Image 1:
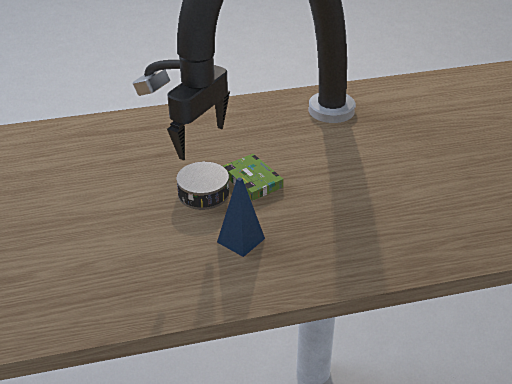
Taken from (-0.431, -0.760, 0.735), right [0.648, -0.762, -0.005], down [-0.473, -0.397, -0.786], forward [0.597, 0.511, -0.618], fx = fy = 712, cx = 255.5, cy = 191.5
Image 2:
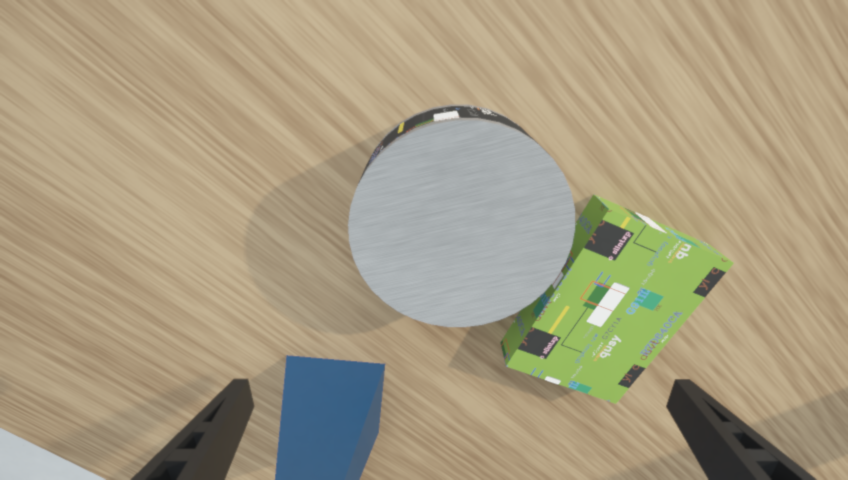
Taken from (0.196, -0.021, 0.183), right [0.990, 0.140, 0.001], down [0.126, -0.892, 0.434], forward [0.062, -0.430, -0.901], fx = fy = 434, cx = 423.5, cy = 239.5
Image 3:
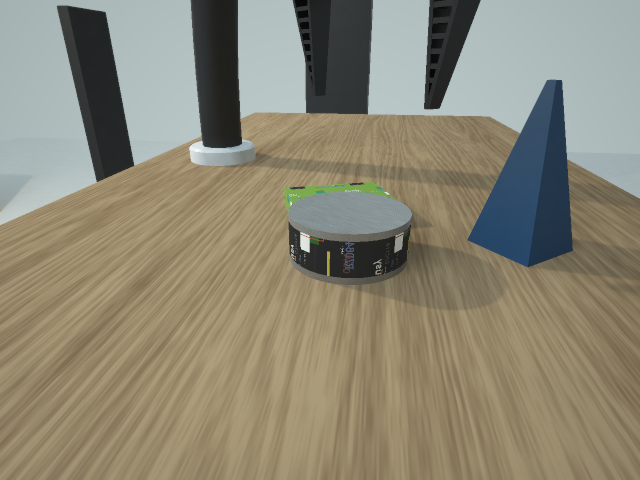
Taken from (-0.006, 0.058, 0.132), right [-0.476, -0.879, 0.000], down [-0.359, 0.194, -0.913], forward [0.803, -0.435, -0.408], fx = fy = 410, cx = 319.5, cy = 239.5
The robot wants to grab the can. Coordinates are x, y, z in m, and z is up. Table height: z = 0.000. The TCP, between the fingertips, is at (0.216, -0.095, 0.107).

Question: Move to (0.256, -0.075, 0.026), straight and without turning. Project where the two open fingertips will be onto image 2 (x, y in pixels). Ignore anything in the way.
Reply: (429, 206) and (682, 206)

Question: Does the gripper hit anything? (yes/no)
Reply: yes
